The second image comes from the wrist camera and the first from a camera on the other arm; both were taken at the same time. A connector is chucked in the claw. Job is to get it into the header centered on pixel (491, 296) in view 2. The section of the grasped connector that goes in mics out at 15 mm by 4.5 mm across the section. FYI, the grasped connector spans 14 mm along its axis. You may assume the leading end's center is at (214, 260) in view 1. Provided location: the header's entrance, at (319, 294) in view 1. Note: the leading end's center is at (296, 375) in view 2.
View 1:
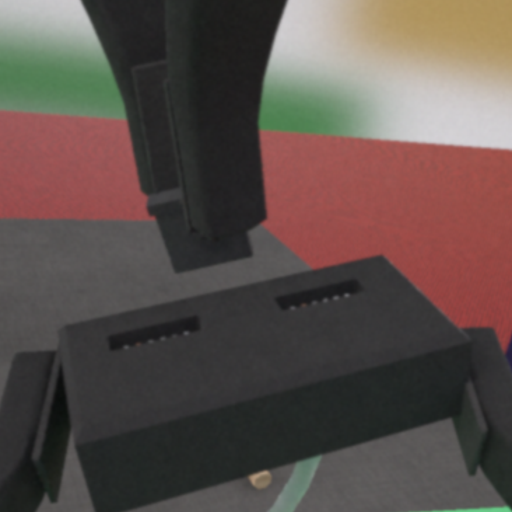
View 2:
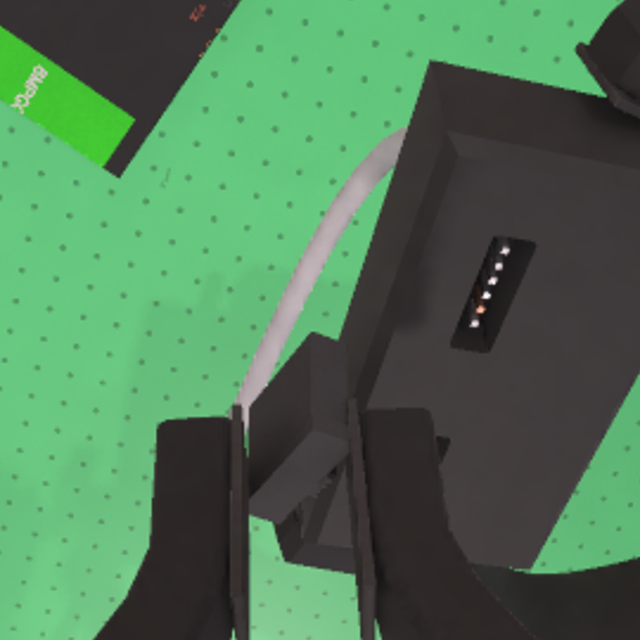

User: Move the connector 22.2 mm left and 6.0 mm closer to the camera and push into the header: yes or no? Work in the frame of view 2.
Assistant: No. That move goes the wrong way. Swing the connector's tail end 4° right and 8° closer to the camera, pivoting on its leading end. Twist it 15° counterclockwise, as seen from its tail end. Shift the connector 22.2 mm right and 6.0 mm closer to the camera. Then guide it straight in.
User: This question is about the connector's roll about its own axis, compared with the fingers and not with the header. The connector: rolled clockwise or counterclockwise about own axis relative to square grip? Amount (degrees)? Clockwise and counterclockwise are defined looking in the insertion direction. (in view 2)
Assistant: 30° clockwise
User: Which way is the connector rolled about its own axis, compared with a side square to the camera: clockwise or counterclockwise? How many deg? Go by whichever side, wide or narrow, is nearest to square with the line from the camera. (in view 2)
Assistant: 28° clockwise
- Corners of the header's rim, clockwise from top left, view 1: (273, 297), (355, 278), (366, 291), (282, 311)
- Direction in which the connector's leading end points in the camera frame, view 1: [0.21, 0.78, 0.58]
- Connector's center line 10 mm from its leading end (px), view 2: (295, 446)
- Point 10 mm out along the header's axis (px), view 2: (506, 357)
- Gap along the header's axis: 1.3 mm
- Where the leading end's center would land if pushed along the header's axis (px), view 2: (296, 368)
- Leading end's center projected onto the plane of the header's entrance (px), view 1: (215, 266)
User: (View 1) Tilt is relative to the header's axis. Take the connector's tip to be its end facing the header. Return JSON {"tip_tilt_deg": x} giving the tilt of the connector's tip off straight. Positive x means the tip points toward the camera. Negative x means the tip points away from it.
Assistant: {"tip_tilt_deg": -2}
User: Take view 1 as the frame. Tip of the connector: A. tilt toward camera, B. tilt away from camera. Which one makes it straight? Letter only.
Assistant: A
